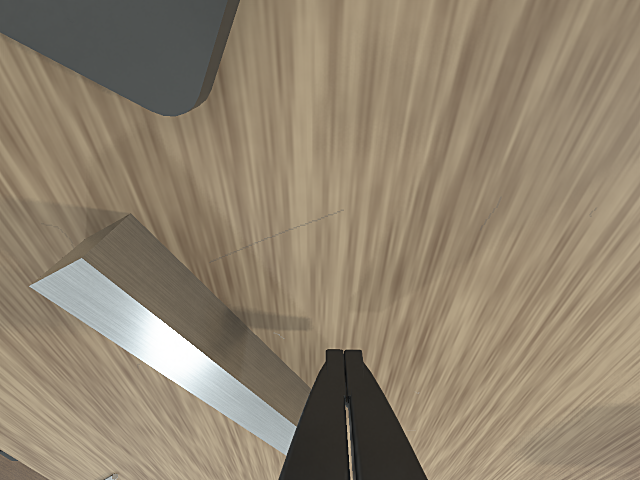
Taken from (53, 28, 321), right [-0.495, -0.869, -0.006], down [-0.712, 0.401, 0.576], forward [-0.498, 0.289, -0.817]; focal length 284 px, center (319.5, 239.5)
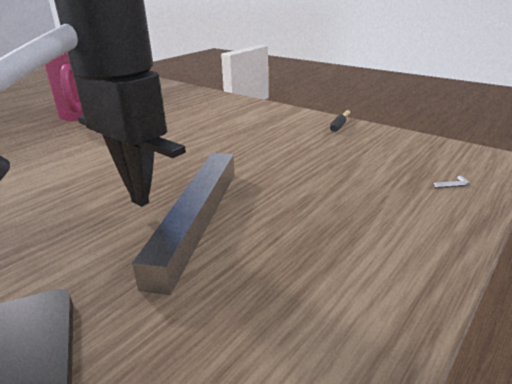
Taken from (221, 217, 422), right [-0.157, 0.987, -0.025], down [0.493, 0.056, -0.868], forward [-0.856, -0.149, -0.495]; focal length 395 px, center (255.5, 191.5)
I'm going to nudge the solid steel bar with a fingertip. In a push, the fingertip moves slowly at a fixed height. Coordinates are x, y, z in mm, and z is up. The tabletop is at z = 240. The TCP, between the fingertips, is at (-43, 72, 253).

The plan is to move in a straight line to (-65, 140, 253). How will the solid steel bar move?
It slides, and turns clockwise by about 25° (seen from above).

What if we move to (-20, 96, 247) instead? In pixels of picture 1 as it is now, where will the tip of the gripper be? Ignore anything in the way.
(266, 327)

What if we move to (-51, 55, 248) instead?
(388, 340)

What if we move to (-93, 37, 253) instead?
(461, 387)

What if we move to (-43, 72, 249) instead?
(342, 345)
